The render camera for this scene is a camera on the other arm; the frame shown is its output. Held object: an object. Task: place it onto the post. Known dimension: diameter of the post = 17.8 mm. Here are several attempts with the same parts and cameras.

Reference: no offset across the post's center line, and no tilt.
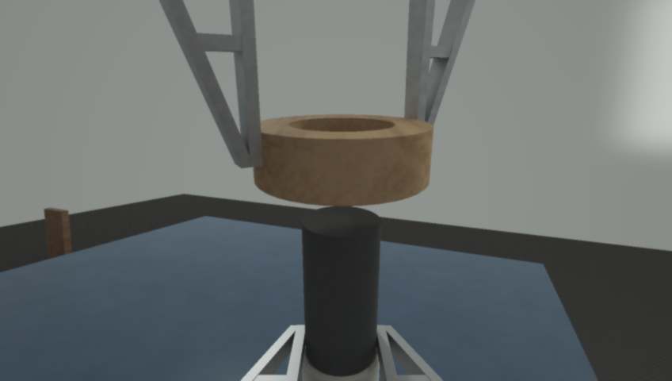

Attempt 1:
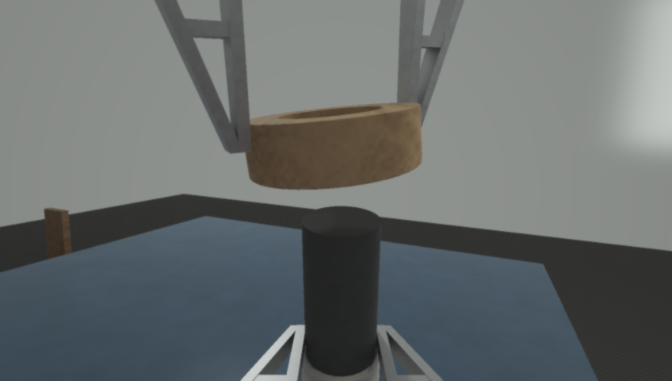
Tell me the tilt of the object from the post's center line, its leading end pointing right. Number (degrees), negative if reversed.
+6

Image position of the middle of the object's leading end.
(335, 165)

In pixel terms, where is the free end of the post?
(341, 219)

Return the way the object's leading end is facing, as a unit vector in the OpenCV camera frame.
[0.10, 0.96, 0.28]

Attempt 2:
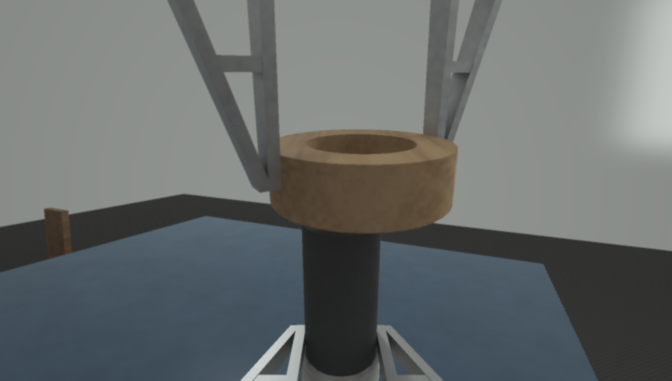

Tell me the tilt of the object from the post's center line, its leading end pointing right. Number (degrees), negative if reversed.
0

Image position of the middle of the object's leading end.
(359, 197)

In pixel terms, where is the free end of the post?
(341, 219)

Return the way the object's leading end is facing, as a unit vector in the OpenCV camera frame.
[0.00, 0.95, 0.30]

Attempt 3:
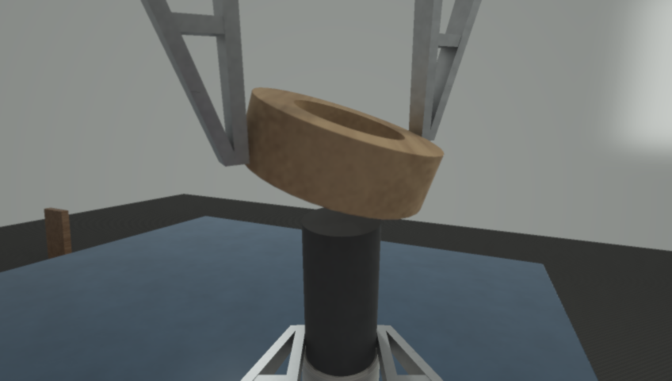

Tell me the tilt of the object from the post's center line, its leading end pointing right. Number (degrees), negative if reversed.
-18

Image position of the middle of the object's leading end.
(331, 174)

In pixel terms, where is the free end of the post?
(341, 219)

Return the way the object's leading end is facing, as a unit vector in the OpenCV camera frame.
[-0.30, 0.90, 0.32]

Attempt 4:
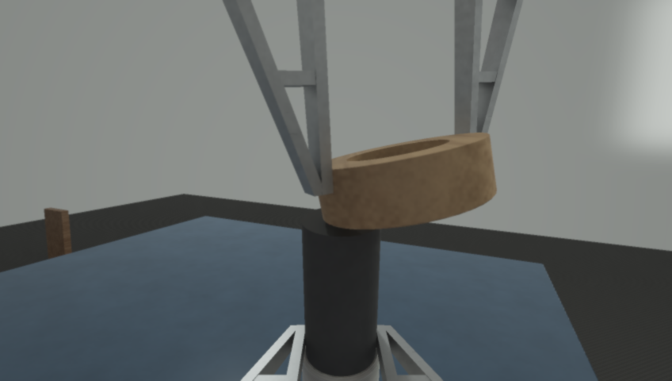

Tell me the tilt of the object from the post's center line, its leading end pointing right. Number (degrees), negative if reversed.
+12

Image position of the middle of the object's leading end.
(405, 201)

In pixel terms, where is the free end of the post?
(341, 219)

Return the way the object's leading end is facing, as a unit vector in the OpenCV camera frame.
[0.20, 0.97, 0.17]

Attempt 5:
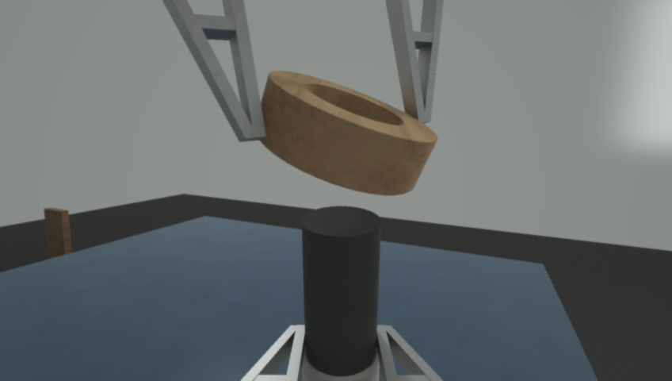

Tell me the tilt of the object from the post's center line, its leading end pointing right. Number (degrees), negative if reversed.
-20

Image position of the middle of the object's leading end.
(336, 152)

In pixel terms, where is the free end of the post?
(341, 219)

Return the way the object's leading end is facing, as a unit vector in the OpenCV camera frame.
[-0.34, 0.86, 0.39]

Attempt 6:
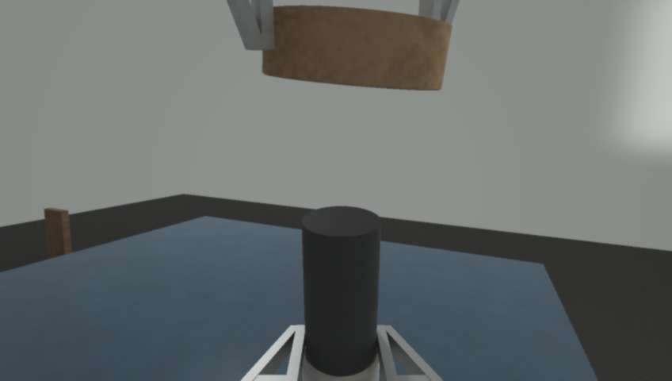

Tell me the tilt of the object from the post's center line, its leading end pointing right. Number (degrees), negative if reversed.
-5

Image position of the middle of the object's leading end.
(351, 80)

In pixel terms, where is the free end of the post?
(341, 219)

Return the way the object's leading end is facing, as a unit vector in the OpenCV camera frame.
[-0.08, 0.94, 0.33]
